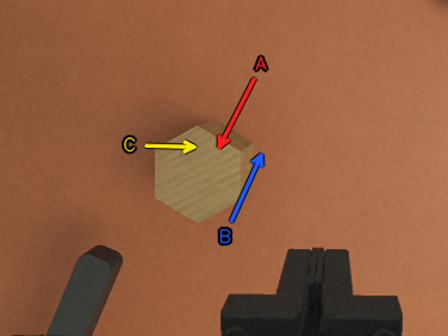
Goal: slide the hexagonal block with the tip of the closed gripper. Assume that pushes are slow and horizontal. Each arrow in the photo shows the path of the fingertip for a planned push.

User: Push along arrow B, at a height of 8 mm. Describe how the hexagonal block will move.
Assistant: It slides, and turns counterclockwise by about 30° (seen from above).
